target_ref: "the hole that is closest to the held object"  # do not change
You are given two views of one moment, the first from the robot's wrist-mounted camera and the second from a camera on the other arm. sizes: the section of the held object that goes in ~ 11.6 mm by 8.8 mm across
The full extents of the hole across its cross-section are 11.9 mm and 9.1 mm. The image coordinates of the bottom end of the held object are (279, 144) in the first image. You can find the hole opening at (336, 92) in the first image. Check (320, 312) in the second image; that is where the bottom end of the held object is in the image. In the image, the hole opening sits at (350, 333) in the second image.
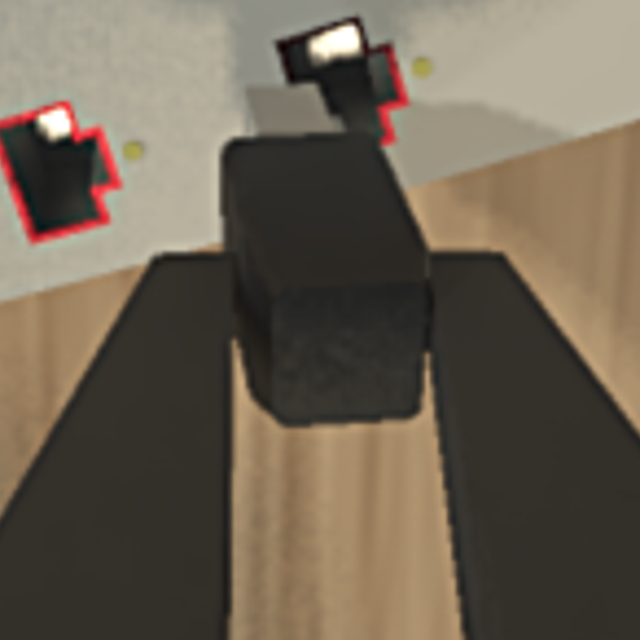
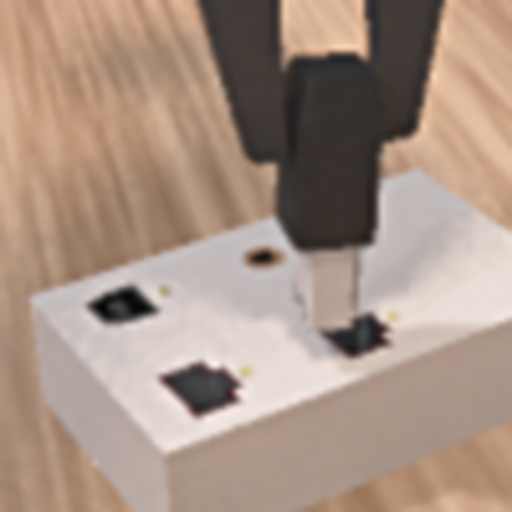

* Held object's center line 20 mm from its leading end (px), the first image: (307, 231)
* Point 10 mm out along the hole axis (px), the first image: (342, 133)
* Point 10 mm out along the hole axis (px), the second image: (349, 282)
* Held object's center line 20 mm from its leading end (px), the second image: (326, 202)
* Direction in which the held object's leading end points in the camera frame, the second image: [-0.04, 0.91, 0.42]
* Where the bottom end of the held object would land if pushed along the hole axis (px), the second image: (321, 346)
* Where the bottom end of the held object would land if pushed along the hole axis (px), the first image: (276, 116)

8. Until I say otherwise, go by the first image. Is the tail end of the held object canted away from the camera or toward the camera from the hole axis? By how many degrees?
2° toward

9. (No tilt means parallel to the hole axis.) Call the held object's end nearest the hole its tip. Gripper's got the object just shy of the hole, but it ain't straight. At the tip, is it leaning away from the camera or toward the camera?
Away

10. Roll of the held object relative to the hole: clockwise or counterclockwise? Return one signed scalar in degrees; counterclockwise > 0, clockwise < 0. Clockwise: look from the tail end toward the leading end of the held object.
-17

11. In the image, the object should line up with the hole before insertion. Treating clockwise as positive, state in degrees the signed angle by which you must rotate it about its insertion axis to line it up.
-17°

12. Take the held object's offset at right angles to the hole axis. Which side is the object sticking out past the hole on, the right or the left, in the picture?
left

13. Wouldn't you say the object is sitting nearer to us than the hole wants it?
No

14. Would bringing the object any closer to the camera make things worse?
No

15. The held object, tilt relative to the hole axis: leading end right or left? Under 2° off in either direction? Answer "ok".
Left

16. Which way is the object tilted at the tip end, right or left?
Left

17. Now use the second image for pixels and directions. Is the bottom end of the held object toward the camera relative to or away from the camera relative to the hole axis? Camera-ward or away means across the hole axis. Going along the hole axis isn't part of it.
Toward

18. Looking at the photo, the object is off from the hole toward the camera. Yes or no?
Yes

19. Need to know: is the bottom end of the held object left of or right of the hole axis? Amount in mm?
4.8 mm left

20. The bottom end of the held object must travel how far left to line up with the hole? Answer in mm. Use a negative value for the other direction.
-4.8
